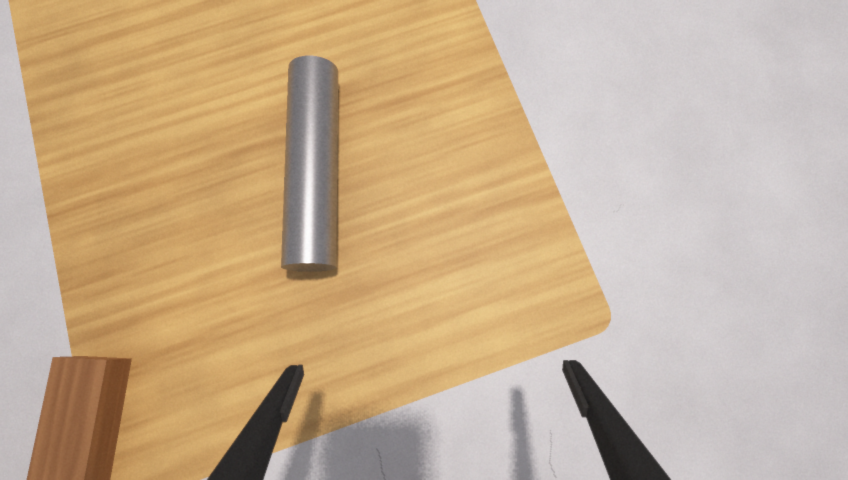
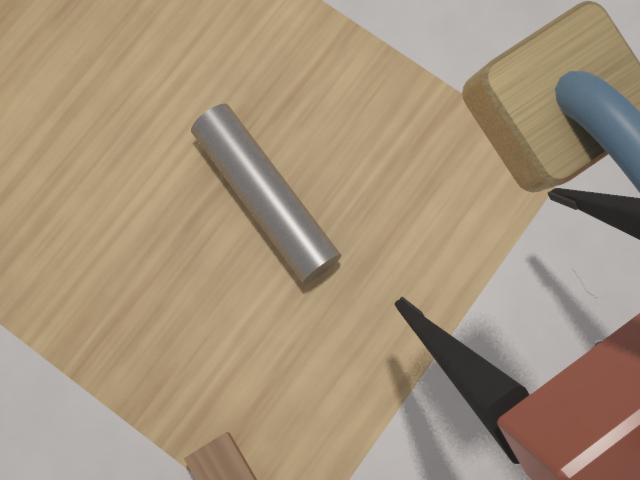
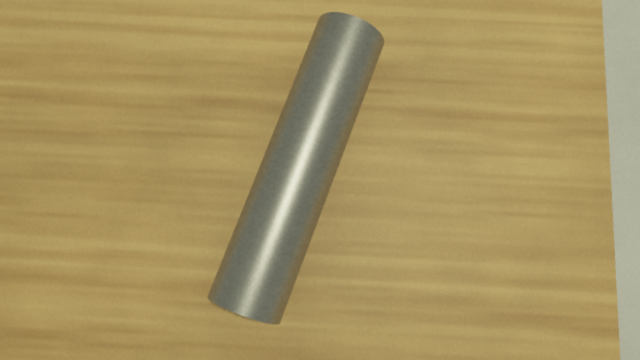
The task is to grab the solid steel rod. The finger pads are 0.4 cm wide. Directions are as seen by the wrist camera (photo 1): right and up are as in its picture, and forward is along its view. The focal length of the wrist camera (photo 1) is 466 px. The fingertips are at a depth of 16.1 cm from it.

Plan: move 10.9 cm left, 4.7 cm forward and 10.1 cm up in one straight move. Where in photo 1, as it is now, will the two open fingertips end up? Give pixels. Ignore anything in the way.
(87, 113) and (285, 108)

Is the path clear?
Yes

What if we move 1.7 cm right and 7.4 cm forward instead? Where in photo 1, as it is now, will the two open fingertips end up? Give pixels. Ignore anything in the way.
(374, 328) and (551, 325)

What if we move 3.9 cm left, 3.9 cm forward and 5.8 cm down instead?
(236, 479) and (444, 476)

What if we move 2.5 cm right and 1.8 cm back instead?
(370, 385) and (661, 380)

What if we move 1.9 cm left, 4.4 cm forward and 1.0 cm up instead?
(285, 318) and (488, 314)

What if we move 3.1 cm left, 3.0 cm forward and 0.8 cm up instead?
(246, 329) and (463, 325)

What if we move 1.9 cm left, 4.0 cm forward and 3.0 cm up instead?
(283, 274) and (489, 270)

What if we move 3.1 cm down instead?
(303, 459) and (562, 455)

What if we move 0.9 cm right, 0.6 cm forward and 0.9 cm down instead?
(334, 388) and (583, 384)
